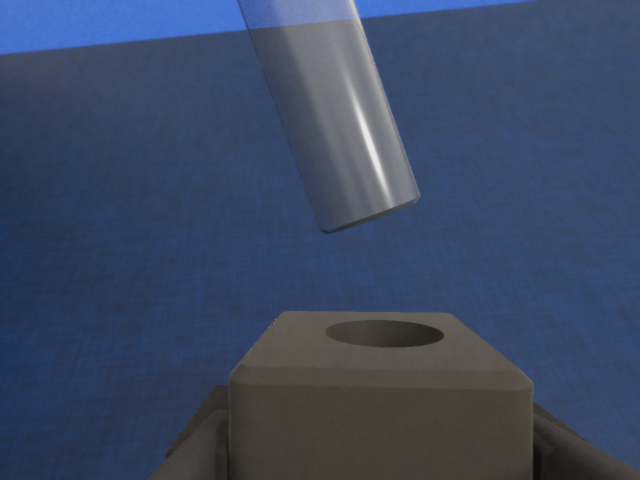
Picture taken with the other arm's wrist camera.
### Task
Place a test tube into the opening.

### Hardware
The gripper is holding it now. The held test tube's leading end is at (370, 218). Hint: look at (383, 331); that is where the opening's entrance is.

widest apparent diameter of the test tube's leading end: 95 px
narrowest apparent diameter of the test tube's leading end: 4 px
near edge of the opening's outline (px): (384, 347)
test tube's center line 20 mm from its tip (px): (339, 128)
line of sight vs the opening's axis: 77°
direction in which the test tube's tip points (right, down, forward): [0.34, 0.94, 0.05]
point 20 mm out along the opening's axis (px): (383, 235)
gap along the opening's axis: 23.8 mm
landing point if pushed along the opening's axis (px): (370, 329)
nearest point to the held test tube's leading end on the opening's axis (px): (383, 217)
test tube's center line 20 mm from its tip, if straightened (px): (370, 123)
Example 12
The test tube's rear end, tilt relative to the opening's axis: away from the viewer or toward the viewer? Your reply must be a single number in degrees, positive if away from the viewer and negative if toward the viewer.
-5
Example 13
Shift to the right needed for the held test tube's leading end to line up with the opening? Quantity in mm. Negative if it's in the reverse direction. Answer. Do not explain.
2.6
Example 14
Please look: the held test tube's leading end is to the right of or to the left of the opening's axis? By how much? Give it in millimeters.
2.6 mm left
